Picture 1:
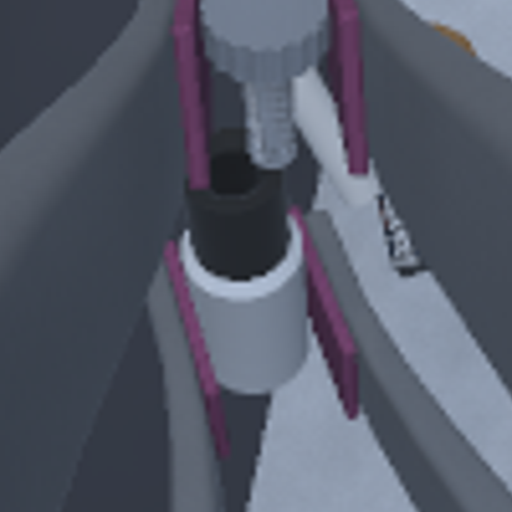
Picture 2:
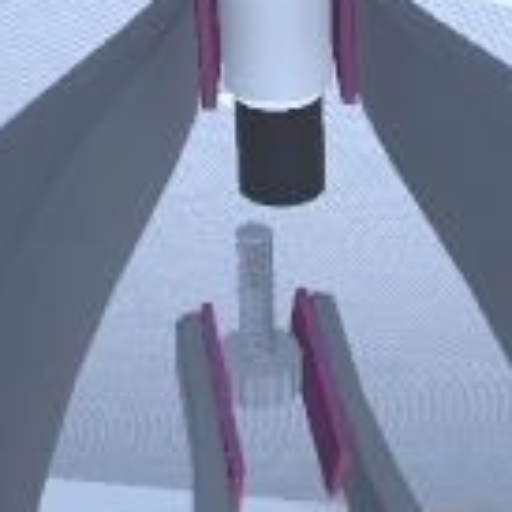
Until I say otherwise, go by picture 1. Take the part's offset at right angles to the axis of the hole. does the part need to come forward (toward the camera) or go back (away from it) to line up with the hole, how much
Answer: back, 2.6 mm
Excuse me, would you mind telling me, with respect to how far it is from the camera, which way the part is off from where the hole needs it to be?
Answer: Too near the camera
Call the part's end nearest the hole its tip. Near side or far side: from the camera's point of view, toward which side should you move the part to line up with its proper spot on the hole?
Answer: Far side
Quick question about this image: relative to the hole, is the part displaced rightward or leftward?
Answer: It's displaced rightward.
